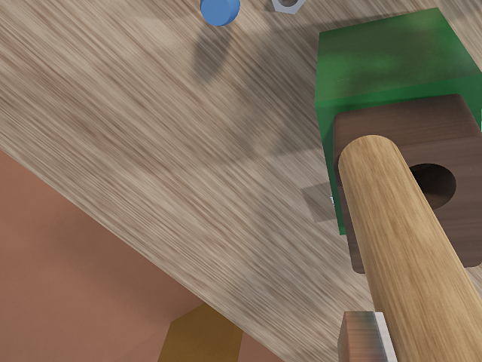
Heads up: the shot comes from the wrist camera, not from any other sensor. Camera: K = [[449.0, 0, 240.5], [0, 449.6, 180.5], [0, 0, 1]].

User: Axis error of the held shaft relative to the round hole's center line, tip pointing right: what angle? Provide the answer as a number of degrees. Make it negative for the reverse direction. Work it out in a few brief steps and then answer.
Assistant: Tip at (369, 163)
50 mm back along its center line: (391, 220)
If it were straight, that would be at (377, 230)
The difference has a component of 16.6 px right
At about 2.58 px/mm, that's 16.6 / 2.58 = 6.4 mm
Its back end leans asin(6.4 / 50) = 7° that way, so its tip points left
Final answer: -7
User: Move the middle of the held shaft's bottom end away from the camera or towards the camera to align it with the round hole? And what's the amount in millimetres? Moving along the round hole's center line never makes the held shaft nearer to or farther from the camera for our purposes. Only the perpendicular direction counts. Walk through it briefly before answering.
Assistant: Tip at (369, 163), round hole at (423, 188)
Gap along the axis ≈ 2.4 mm
Pushed straight in, it lands at (369, 160)
Its miss has a component of 37.2 px towards the camera
Scale that way ≈ 1.61 px/mm
Offset = 37.2 / 1.61 = 23.1 mm
Final answer: 23.1 mm away
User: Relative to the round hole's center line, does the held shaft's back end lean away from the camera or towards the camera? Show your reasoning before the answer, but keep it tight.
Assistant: Tip at (369, 163)
50 mm back along its center line: (391, 220)
If it were straight, that would be at (377, 230)
The difference has a component of 7.4 px towards the camera
At about 1.89 px/mm, that's 7.4 / 1.89 = 3.9 mm
Its back end leans asin(3.9 / 50) = 4° that way, so its tip points away from the camera
Final answer: Towards
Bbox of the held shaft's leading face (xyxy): [338, 135, 400, 189]
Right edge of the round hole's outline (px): (456, 182)
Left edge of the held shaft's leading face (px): (339, 171)
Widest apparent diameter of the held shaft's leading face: 64 px
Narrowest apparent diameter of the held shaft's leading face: 53 px
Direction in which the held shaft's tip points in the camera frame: [0.07, -0.49, 0.87]
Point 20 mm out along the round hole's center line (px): (430, 213)
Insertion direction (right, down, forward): [0.16, -0.58, 0.80]
